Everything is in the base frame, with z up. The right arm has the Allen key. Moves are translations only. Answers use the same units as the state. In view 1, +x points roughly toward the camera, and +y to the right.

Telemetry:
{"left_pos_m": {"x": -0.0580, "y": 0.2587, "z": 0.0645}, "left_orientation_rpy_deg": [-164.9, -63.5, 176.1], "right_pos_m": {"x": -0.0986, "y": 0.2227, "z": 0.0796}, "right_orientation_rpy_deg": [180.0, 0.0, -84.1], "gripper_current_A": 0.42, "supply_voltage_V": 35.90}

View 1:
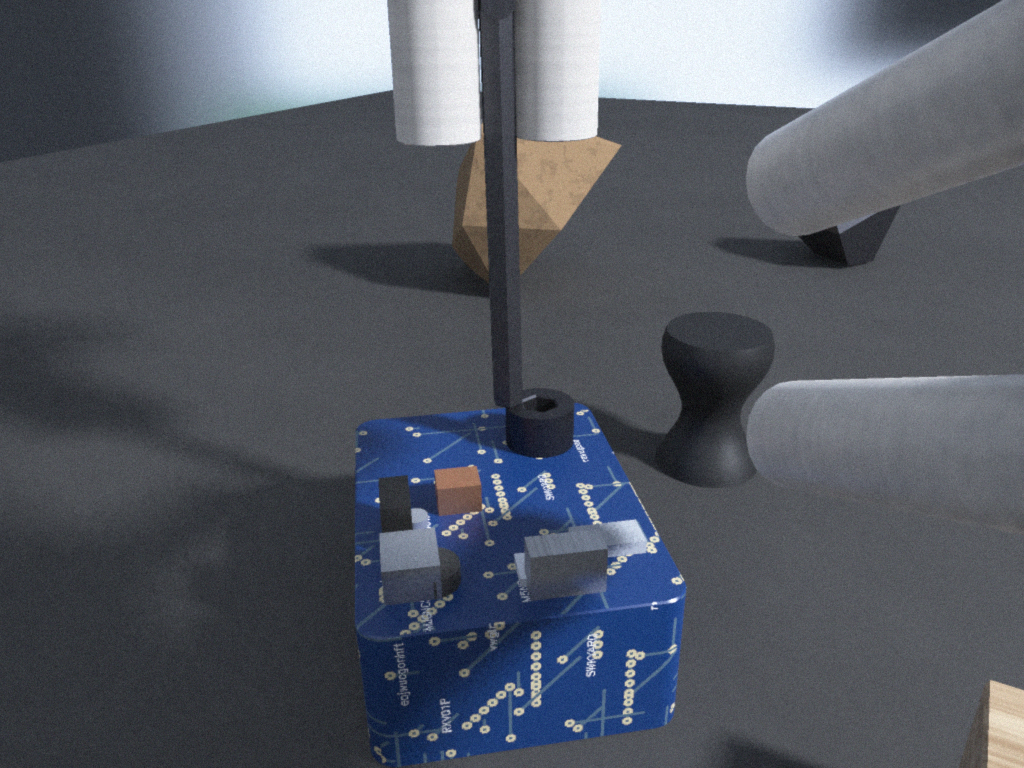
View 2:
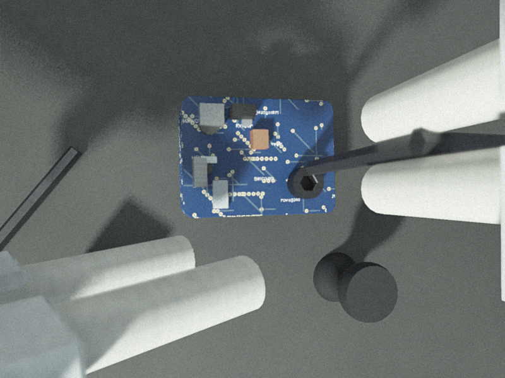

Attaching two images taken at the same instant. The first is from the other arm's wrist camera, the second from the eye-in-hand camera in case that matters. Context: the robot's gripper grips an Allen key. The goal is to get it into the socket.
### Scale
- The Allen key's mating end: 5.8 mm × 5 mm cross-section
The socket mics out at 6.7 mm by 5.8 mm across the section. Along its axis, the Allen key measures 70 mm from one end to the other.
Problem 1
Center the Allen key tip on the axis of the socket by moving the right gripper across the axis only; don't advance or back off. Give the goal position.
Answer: {"x": -0.0981, "y": 0.2285, "z": 0.0796}
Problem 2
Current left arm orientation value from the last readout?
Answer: [-164.9, -63.5, 176.1]
